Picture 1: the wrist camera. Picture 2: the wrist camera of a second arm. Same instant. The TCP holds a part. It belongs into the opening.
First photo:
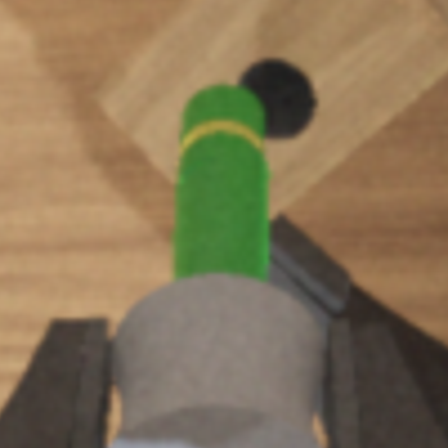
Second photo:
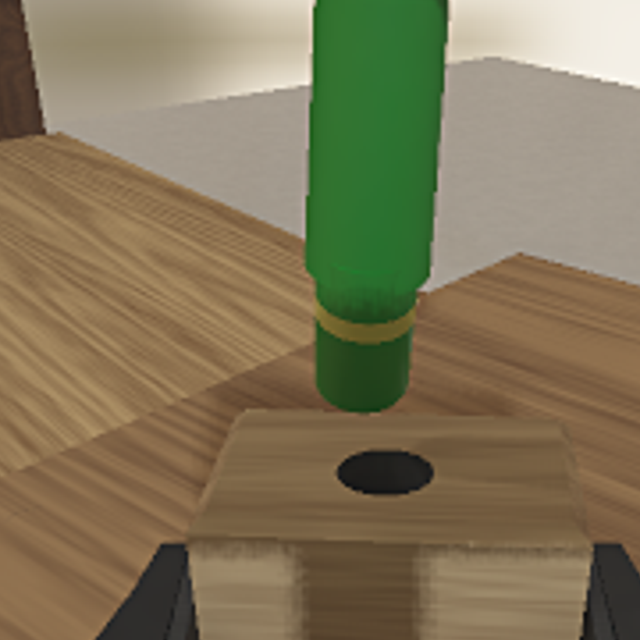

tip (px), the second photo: (361, 382)
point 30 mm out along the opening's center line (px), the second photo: (386, 226)
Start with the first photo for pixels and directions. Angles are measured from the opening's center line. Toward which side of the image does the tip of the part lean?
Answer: Left
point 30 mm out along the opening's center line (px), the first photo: (216, 179)
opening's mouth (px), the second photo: (385, 471)
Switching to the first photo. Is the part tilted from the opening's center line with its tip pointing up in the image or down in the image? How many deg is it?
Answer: 8.6 deg up
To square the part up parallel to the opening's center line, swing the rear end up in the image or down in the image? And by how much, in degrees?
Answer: 8.6 deg up
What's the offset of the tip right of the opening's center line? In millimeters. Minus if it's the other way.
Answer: -4.9
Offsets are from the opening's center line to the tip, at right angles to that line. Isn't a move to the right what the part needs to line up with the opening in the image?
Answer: Yes
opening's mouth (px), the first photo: (275, 100)
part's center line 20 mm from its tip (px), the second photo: (369, 238)
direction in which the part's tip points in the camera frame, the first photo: [0.01, -0.69, 0.73]
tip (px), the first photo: (223, 119)
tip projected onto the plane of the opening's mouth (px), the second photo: (362, 457)
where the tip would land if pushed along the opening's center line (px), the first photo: (242, 95)
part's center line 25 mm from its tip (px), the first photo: (221, 220)
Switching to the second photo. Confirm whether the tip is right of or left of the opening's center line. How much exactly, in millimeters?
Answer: 3.0 mm left
